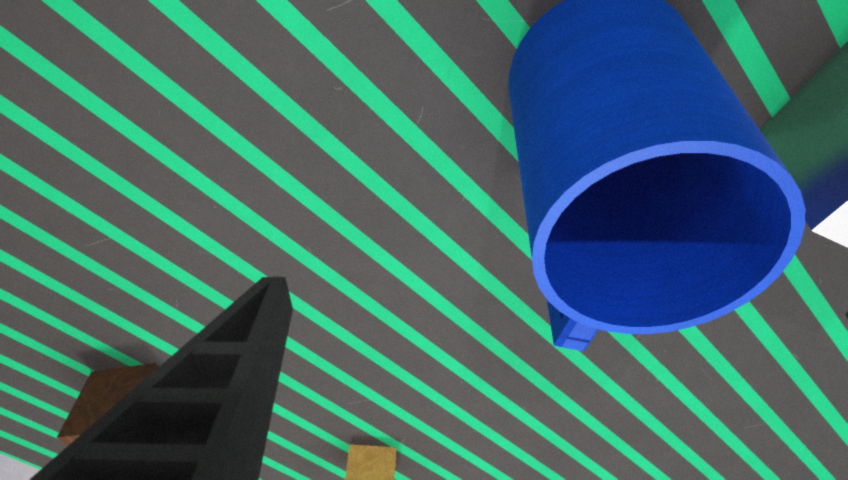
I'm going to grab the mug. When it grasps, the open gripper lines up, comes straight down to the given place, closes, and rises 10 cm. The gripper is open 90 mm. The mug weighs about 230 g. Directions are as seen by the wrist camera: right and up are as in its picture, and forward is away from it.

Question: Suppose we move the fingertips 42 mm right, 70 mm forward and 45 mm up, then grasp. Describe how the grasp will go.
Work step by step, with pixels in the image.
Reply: Open fingertips: (494, 108) and (827, 107)
Their height above the table: 81 mm
Way in: clear.
The fingers overlap it by 22 mm from their tips.
They meet a corner or a slope.
That's too steep for friction to hold.
Answer: It slips out as the fingers close.

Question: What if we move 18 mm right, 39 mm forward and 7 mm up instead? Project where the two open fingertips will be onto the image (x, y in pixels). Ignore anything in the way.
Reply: (408, 247) and (814, 250)

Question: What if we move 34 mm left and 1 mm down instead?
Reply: (79, 297) and (637, 303)

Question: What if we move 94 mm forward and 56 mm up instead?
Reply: (354, 89) and (642, 88)
